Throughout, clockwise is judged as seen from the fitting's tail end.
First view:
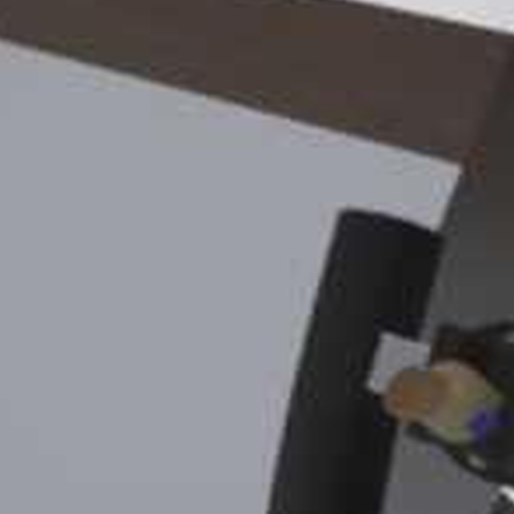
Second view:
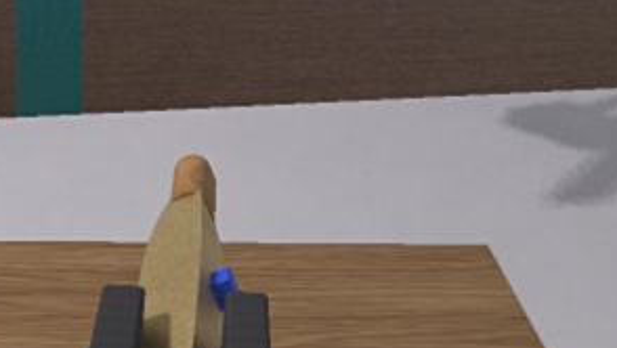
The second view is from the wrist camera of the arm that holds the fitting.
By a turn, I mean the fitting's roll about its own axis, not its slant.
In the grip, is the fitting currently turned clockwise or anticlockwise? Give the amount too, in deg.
anticlockwise, 25°
